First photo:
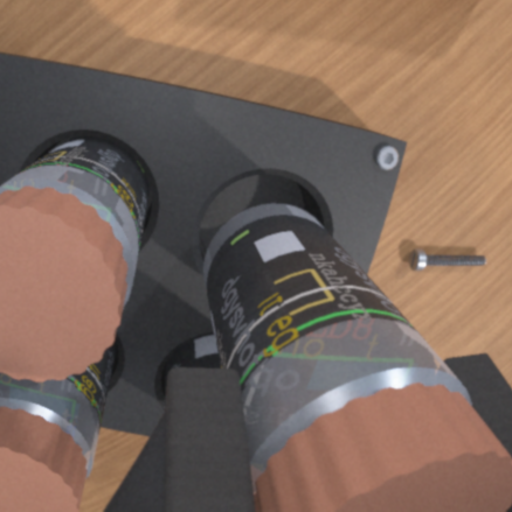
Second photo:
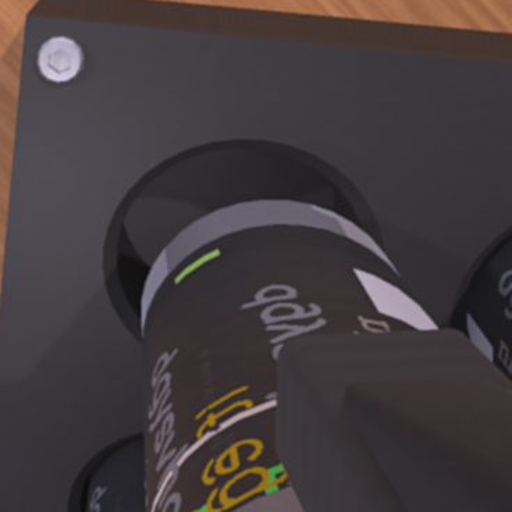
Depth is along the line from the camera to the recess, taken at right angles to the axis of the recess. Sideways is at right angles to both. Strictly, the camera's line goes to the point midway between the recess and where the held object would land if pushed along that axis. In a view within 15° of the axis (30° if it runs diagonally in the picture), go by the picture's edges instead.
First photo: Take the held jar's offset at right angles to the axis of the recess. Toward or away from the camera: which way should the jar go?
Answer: Toward the camera

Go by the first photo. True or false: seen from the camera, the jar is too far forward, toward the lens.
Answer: False

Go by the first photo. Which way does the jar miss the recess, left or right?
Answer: left

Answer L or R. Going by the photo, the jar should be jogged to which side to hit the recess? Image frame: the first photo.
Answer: R

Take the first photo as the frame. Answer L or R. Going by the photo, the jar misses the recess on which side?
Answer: L

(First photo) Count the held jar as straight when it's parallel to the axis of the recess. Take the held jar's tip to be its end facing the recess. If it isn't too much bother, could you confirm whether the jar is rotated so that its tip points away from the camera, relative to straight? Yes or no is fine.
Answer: No

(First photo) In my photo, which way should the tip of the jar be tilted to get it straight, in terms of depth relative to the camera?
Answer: Away from the camera

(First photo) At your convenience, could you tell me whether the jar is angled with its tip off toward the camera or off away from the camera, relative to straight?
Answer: Toward
